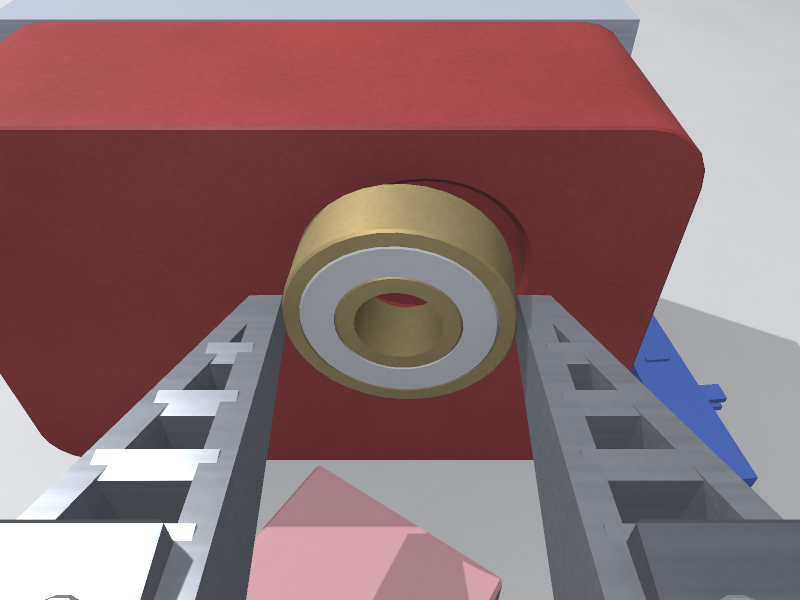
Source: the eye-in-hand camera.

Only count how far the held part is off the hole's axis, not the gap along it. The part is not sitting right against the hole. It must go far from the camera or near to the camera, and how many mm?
Far from the camera, by 3.4 mm.
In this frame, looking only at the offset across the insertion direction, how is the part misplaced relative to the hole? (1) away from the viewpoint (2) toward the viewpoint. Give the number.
2
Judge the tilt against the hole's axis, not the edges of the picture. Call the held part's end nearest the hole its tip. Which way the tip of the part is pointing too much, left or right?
It points too much to the right.
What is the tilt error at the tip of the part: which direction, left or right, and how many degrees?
Right, 4.4°
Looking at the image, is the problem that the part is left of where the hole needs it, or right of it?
It's left of it.
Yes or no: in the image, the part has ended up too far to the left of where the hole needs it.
Yes
